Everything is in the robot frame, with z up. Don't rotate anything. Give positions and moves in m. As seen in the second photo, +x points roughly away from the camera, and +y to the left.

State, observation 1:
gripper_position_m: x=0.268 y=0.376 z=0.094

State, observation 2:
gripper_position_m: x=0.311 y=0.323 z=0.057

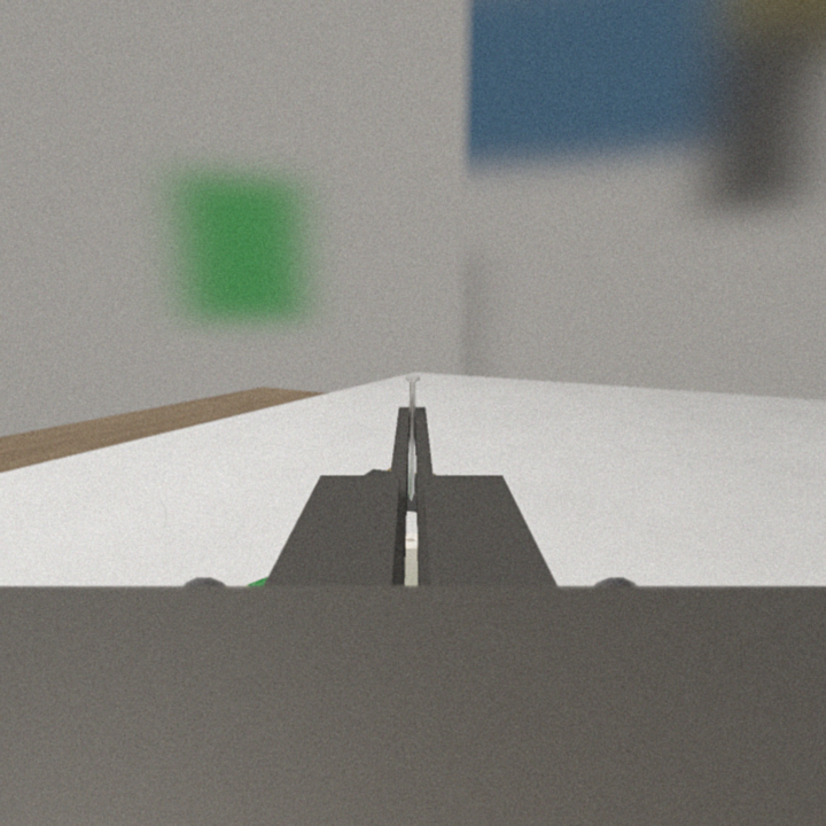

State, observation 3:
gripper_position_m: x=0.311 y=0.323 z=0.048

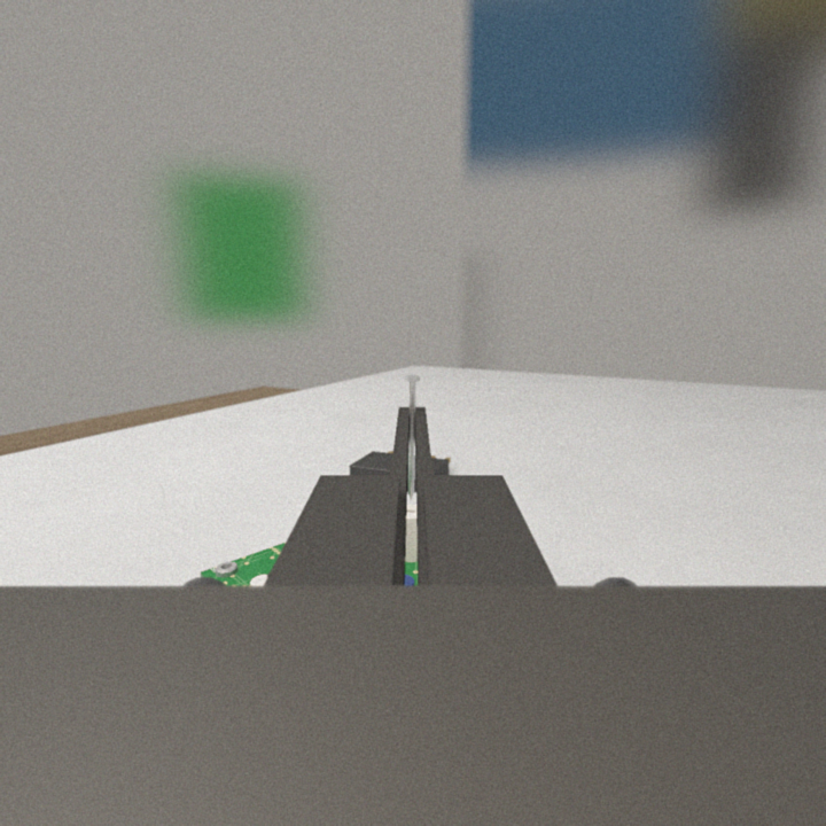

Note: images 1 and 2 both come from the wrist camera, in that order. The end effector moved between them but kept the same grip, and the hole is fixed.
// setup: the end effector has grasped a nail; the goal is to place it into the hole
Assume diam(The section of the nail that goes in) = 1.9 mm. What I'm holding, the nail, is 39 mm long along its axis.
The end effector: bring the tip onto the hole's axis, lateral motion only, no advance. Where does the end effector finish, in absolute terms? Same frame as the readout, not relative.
x=0.309 y=0.323 z=0.048
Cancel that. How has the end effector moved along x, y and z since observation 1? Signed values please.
x=0.043 y=-0.053 z=-0.046
